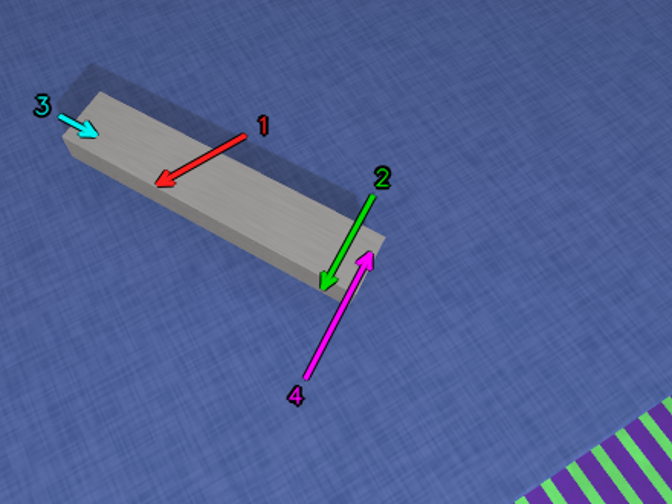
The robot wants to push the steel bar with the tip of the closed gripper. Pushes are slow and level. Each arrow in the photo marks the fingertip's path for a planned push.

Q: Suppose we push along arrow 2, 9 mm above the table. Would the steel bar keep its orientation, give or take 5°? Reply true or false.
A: false
